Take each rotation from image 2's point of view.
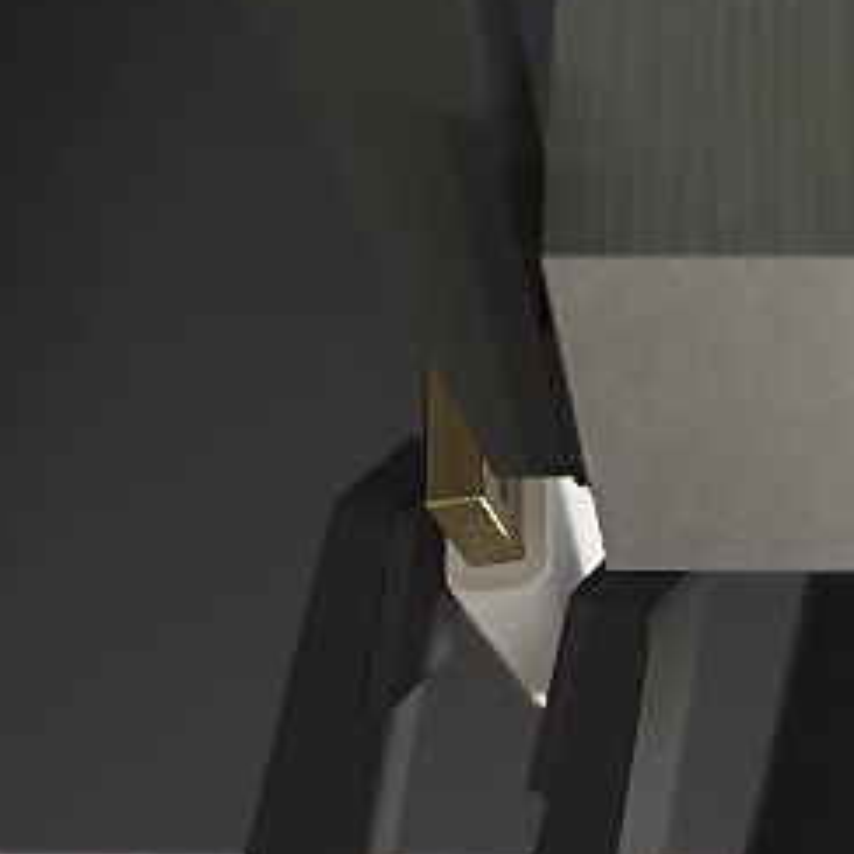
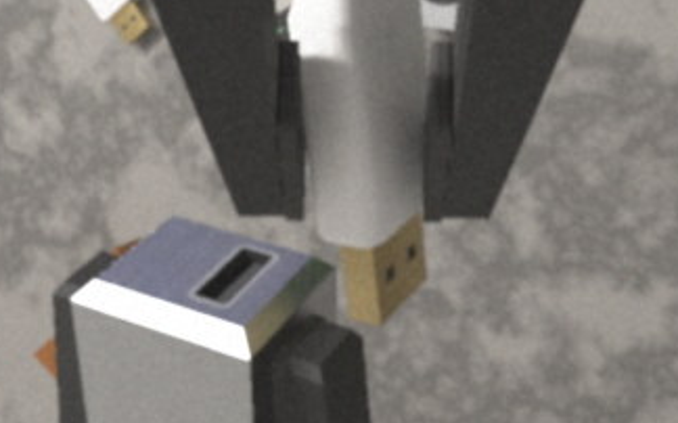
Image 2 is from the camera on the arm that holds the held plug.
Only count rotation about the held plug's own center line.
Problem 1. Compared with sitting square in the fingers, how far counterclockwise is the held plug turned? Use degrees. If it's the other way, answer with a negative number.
-31
